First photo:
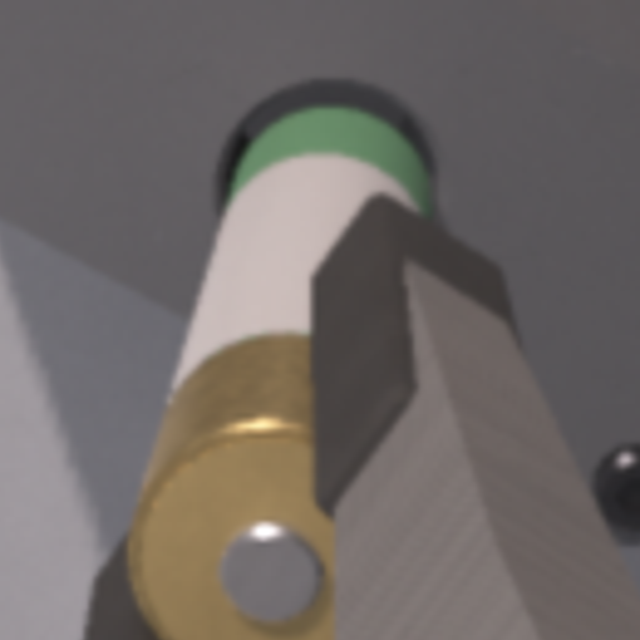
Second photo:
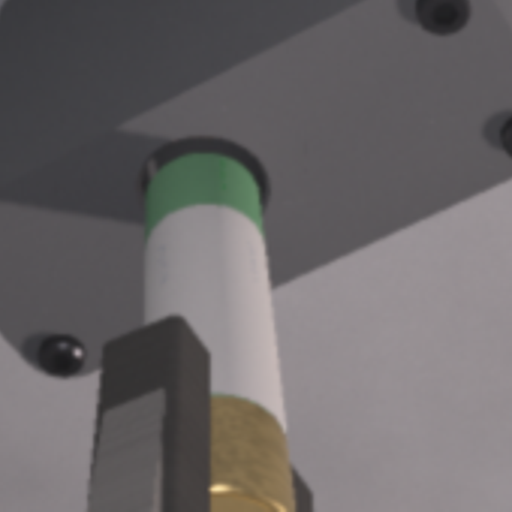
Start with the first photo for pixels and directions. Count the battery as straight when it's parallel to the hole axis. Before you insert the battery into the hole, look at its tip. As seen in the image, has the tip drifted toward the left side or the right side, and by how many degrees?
The right side, 5 degrees
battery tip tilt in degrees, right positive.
5
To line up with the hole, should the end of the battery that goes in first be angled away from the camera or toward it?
toward
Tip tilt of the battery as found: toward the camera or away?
As found, the tip is tilted 2° away from the camera.
